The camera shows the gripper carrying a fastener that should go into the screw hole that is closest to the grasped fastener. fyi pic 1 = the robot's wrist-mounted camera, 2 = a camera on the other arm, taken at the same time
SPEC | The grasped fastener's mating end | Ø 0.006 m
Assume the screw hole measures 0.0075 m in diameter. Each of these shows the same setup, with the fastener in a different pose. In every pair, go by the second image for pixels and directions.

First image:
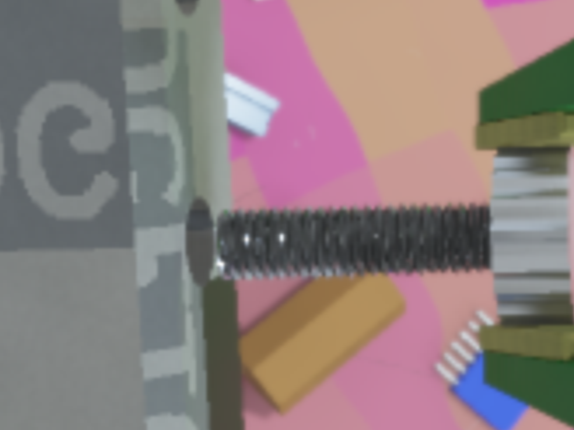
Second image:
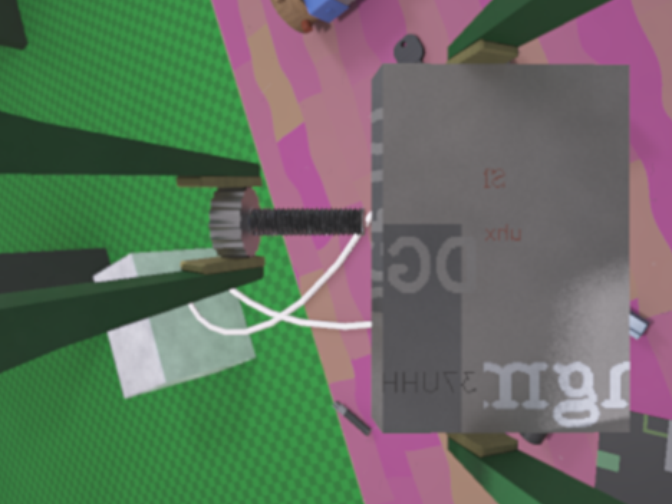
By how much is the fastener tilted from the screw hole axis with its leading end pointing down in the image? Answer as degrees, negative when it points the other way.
0
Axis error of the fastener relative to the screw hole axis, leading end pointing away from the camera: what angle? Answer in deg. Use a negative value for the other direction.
0
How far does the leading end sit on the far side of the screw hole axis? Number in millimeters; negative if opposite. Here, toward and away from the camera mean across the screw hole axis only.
0.3
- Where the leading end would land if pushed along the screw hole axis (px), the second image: [374, 221]

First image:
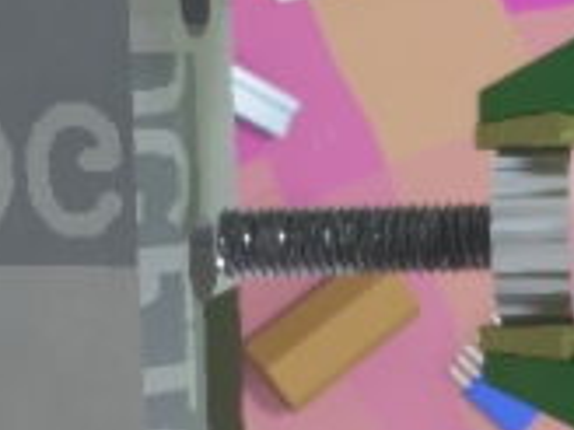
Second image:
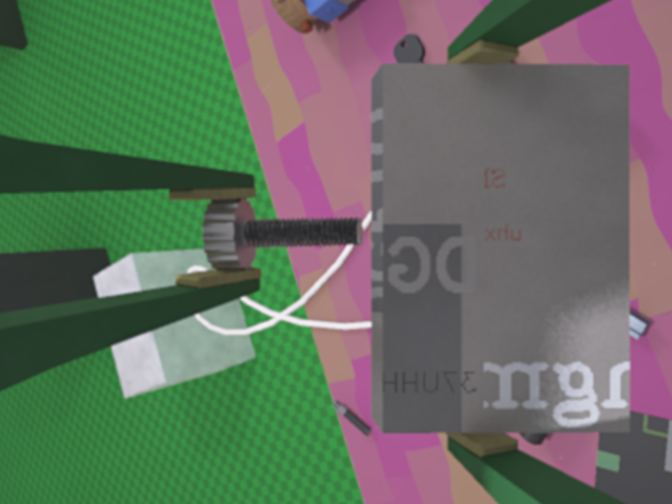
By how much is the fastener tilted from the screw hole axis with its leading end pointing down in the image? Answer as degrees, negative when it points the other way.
-1
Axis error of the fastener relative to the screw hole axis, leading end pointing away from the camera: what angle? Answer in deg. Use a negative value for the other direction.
-1
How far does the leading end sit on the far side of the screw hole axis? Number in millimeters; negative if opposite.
-1.9
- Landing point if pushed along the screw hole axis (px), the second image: [373, 231]

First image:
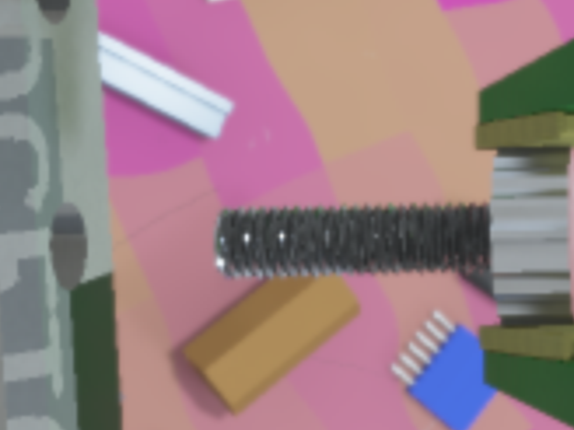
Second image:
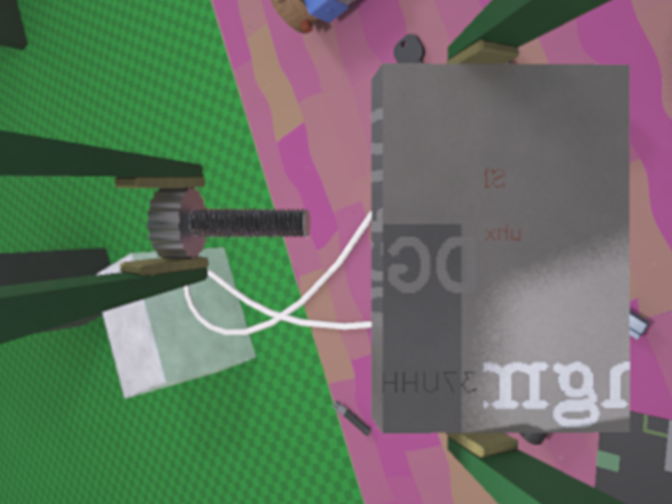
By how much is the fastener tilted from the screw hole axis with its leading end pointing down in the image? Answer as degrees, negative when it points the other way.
0
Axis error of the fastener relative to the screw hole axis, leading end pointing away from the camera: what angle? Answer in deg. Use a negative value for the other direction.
0
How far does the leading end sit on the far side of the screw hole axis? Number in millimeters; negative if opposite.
0.0
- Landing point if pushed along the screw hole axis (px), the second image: [374, 223]

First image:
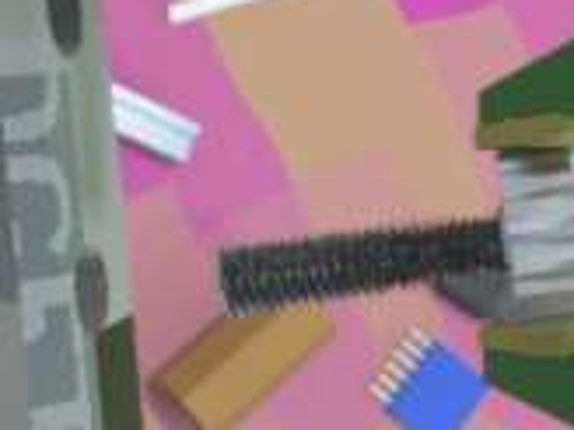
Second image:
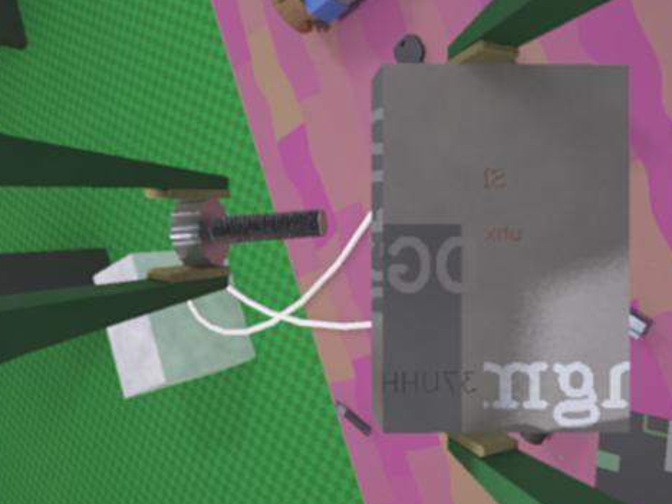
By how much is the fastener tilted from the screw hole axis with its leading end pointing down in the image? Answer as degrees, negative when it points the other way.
-4
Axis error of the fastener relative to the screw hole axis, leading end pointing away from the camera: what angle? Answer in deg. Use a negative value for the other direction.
-5
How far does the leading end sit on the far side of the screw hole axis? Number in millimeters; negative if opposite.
1.2
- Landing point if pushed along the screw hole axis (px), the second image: [374, 222]
